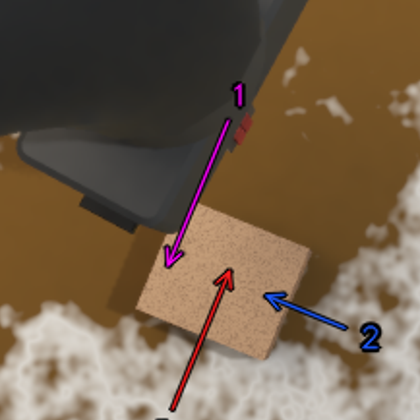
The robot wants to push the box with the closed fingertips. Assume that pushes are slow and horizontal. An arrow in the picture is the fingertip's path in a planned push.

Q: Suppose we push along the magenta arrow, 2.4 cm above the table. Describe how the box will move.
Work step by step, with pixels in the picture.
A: The push goes from (228, 120) to (168, 264).
In the picture, it goes mostly down.
The center of mass is at (226, 279).
The push's line passes left of the center of mass.
Pushing down, left of the center of mass, turns it counterclockwise.
Answer: It slides, and turns counterclockwise by about 40° (seen from above).
